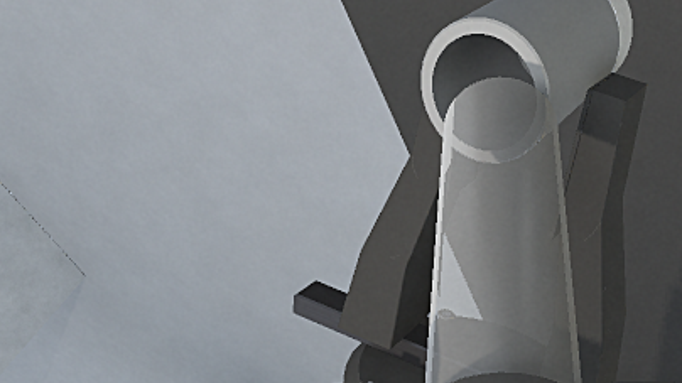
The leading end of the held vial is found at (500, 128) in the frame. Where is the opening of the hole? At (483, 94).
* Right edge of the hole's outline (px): (536, 102)
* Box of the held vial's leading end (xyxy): [449, 79, 551, 172]
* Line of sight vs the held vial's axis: 30°
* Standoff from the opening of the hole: 5 mm
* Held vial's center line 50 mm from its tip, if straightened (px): (331, 266)
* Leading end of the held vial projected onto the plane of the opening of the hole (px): (513, 117)
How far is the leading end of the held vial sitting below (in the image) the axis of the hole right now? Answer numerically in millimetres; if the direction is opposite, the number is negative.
3
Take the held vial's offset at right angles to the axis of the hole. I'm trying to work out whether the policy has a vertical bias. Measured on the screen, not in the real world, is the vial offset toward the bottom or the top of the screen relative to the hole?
Bottom
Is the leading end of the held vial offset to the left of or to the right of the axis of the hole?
Right
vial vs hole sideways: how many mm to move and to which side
5 mm, left
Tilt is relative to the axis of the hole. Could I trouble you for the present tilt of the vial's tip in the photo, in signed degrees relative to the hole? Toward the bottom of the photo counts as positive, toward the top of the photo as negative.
-10°
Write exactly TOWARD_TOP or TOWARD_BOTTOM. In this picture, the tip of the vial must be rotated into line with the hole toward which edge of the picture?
TOWARD_BOTTOM
